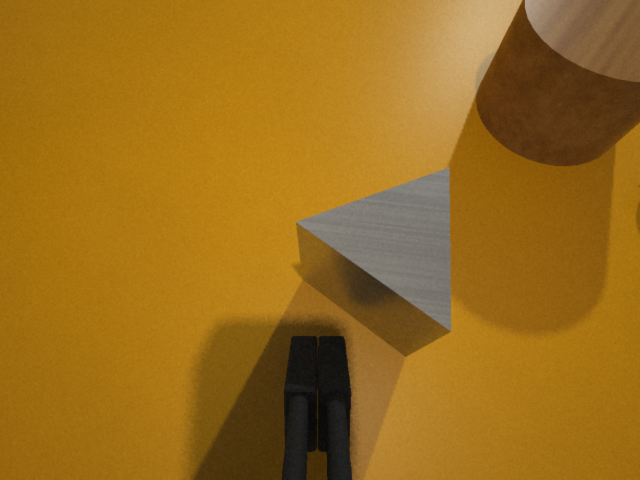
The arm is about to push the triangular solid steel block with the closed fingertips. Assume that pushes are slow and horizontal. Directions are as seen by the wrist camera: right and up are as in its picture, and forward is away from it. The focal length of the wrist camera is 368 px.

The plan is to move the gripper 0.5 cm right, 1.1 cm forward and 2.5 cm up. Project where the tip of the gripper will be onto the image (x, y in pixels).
(333, 273)

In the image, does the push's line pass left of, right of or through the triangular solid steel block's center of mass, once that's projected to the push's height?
Left of it

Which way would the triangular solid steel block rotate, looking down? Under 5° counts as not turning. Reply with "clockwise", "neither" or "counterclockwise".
clockwise

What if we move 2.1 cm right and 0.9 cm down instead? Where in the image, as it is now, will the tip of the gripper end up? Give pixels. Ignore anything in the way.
(389, 392)

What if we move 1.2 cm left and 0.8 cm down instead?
(278, 389)

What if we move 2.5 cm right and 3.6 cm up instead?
(401, 241)
